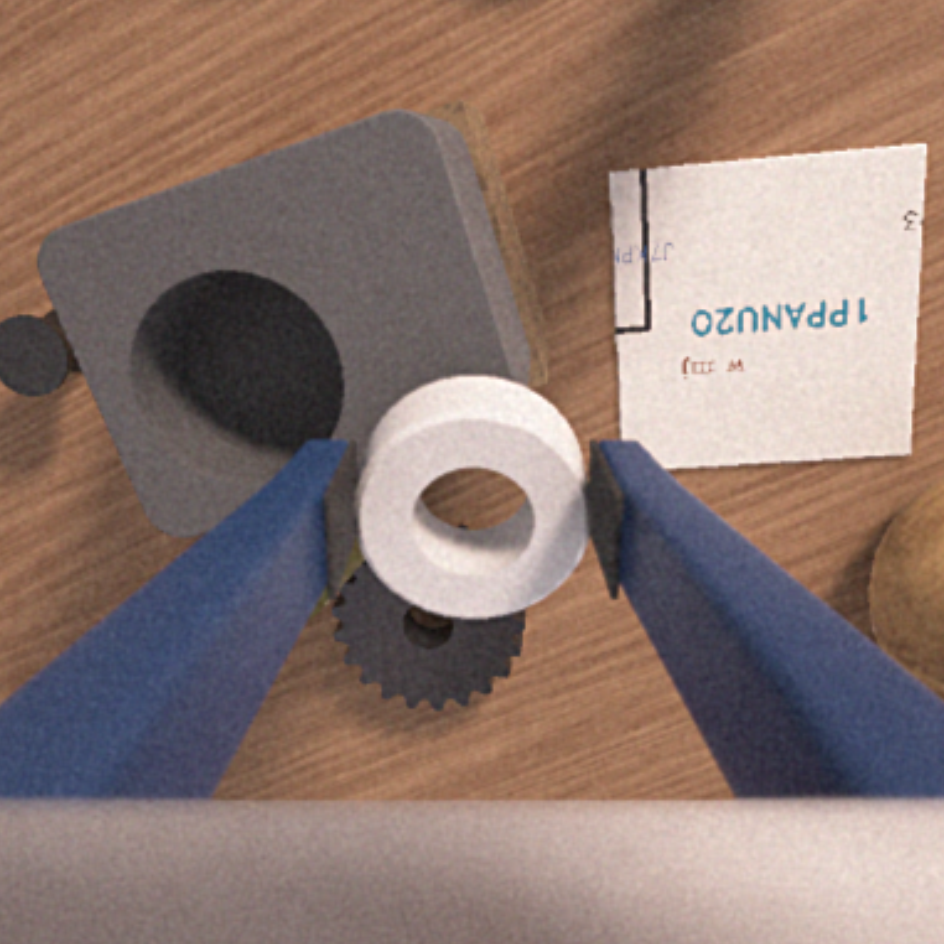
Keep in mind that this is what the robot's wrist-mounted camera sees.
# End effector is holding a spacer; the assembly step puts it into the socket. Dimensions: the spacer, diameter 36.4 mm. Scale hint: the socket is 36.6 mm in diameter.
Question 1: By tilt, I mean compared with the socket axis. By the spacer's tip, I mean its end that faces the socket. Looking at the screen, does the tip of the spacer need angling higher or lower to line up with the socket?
Lower
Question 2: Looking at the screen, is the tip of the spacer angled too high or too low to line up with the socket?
Too high
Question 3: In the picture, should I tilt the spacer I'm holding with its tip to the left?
No
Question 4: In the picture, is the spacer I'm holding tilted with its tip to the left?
Yes
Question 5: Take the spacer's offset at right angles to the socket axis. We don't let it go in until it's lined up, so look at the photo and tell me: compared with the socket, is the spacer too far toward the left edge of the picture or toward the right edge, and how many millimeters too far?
Toward the right edge, 40.1 mm
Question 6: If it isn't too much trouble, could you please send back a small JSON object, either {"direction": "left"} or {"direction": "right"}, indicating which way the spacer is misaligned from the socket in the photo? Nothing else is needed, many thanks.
{"direction": "right"}
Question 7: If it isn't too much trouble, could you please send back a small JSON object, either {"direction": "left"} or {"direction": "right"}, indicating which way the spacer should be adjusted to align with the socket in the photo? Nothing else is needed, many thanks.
{"direction": "left"}
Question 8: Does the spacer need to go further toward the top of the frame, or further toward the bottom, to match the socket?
Further toward the top
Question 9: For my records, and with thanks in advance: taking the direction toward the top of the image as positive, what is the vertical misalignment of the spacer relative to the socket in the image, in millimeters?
-14.8 mm
